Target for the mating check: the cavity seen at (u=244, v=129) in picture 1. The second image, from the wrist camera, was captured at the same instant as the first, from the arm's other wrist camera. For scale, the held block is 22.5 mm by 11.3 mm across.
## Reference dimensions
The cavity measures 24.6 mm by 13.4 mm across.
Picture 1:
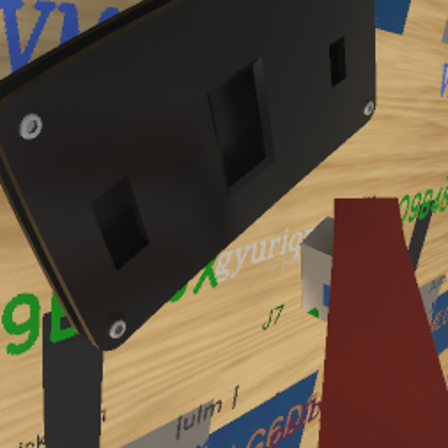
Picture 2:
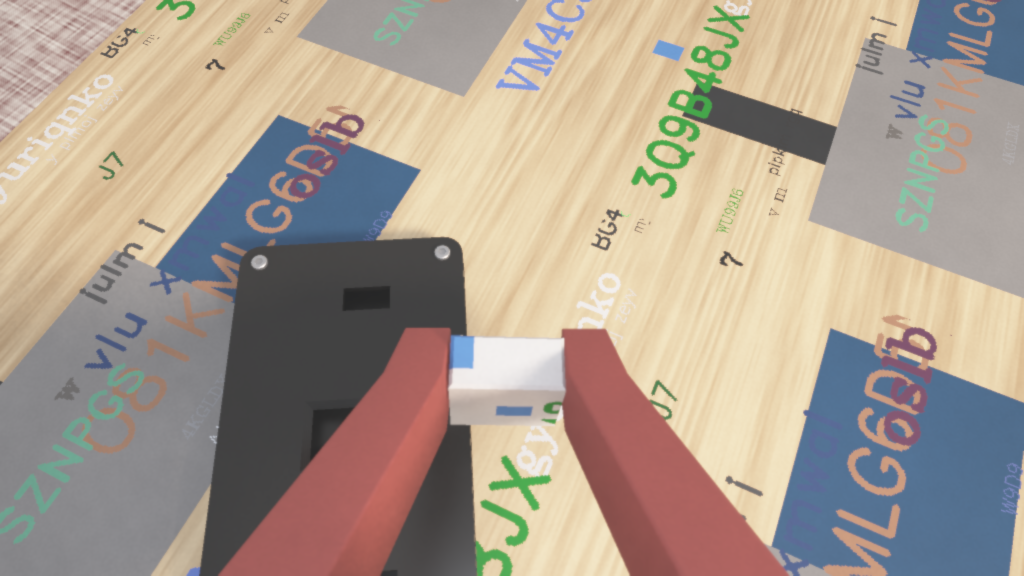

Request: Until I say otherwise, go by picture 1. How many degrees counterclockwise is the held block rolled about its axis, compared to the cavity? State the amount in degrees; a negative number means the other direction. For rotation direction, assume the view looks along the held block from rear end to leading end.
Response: -3.9

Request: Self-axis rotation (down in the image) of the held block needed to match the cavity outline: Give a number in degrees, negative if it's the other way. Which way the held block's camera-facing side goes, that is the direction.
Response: 3.9

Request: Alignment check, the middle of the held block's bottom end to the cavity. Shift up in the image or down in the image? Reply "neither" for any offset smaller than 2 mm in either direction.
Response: up

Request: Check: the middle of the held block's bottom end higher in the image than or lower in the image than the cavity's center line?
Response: lower

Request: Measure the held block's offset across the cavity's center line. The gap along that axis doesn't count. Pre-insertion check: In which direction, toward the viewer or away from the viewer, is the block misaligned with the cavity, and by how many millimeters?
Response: Away from the viewer, 25 mm

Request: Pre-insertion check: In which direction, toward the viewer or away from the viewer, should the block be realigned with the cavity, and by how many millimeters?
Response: Toward the viewer, 25 mm

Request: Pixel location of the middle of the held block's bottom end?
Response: (312, 263)

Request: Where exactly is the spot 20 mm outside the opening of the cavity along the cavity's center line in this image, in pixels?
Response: (317, 155)

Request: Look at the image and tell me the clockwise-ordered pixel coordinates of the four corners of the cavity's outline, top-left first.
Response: (213, 95), (256, 67), (269, 159), (232, 189)

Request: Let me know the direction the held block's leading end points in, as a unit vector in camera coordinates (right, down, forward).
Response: [-0.86, -0.37, 0.36]

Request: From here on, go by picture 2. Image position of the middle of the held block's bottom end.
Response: (502, 402)

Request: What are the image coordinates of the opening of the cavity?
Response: (362, 432)

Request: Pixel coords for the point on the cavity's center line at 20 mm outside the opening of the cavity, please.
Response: (345, 405)

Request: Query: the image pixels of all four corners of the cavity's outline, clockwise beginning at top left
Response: (312, 408), (413, 402), (414, 456), (308, 463)

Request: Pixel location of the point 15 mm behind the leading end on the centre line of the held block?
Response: (506, 374)

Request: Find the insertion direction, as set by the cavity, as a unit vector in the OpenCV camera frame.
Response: [-0.01, 0.46, 0.89]

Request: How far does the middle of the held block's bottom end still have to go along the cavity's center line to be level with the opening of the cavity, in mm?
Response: 15 mm

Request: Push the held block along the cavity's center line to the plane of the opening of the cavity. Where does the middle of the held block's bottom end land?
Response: (503, 422)

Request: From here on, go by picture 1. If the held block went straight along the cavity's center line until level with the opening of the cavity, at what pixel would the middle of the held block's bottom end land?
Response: (264, 241)

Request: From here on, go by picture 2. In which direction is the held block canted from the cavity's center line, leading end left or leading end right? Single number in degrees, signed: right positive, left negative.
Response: -3.4

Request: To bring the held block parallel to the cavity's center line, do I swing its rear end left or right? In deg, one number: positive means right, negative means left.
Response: -3.4

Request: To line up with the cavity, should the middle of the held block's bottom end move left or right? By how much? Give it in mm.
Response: 32 mm left
